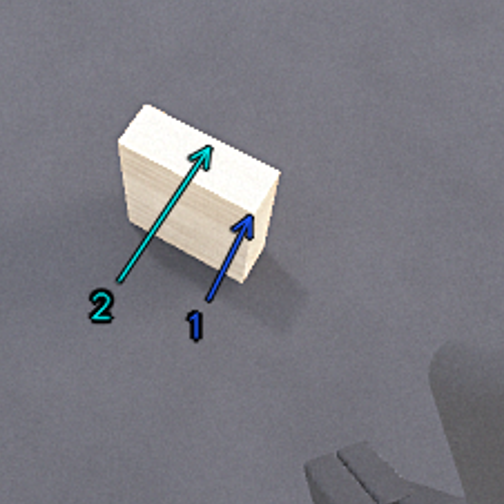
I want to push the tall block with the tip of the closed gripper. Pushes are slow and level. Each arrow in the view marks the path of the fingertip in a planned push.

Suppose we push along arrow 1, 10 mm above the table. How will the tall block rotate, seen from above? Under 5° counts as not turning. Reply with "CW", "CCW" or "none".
CCW
